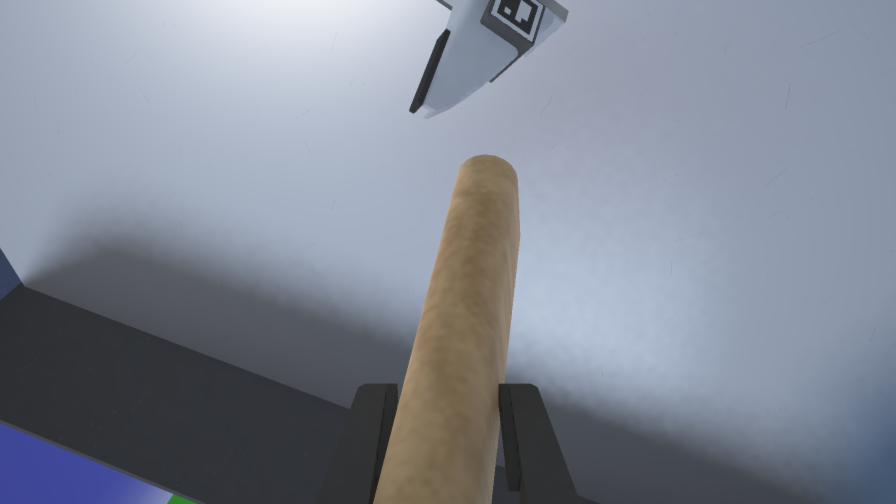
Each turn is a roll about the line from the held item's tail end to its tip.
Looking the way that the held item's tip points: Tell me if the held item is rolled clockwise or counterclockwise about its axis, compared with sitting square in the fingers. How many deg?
7 degrees counterclockwise
